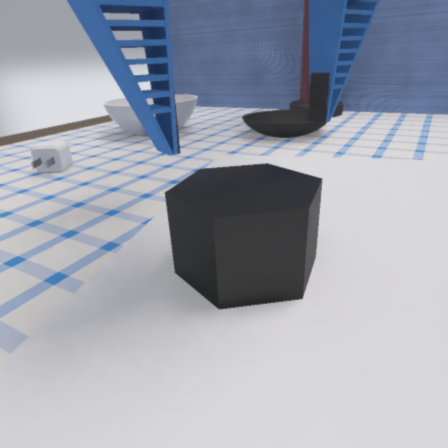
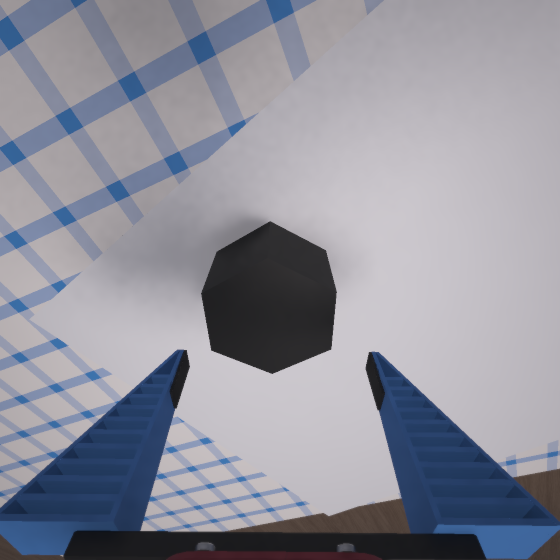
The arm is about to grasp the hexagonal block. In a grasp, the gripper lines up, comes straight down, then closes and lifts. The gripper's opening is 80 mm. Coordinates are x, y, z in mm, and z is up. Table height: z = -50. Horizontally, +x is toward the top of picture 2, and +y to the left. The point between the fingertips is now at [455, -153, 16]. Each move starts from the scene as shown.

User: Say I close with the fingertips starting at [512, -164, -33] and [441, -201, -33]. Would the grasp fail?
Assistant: Yes

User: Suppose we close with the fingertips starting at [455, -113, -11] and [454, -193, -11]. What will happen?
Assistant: It's held firmly, and lifts cleanly.

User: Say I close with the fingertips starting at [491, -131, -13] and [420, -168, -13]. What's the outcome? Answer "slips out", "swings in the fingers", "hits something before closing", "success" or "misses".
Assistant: success

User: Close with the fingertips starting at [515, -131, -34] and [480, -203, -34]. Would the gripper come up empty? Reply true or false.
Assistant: true

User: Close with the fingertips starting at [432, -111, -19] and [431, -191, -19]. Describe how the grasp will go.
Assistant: It slips out as the fingers close.

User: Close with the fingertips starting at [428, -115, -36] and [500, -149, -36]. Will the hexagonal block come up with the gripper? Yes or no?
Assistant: Yes

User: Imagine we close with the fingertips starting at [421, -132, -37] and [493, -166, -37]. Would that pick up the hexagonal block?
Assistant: Yes

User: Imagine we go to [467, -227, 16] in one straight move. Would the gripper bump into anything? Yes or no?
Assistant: No

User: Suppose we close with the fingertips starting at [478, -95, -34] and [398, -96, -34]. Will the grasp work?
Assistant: No.

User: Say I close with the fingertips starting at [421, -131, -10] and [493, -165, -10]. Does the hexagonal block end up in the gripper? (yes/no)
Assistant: yes

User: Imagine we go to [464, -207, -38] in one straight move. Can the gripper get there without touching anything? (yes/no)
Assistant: no

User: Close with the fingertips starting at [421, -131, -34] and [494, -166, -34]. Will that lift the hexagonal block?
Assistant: Yes.
